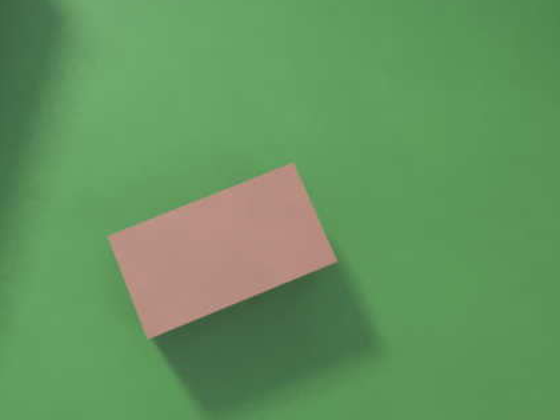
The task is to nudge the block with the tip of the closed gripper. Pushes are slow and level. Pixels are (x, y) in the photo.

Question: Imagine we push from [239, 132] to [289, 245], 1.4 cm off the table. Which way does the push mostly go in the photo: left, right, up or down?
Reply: down

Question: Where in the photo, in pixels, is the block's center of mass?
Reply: [218, 252]

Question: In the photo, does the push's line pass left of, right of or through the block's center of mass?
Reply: Right of it

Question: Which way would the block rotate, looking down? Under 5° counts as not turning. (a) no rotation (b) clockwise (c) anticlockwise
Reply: b
